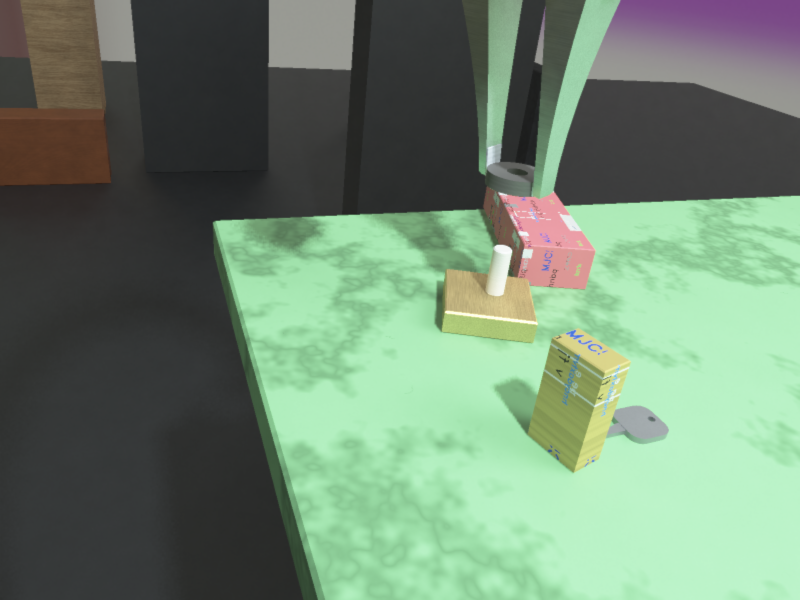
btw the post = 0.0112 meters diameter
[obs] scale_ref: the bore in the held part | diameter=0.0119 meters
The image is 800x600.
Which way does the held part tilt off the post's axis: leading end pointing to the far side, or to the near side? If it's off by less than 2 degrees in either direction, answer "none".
none
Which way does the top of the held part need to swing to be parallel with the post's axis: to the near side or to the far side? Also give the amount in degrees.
0 degrees
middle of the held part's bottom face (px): (514, 186)
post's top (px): (502, 248)
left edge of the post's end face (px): (494, 246)
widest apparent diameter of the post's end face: 16 px
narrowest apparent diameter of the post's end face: 7 px
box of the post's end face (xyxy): [494, 244, 510, 251]
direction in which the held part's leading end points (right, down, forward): [-0.10, 0.87, 0.48]
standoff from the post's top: 38.9 mm
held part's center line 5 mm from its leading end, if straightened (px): (516, 177)
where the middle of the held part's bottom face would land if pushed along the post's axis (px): (502, 248)
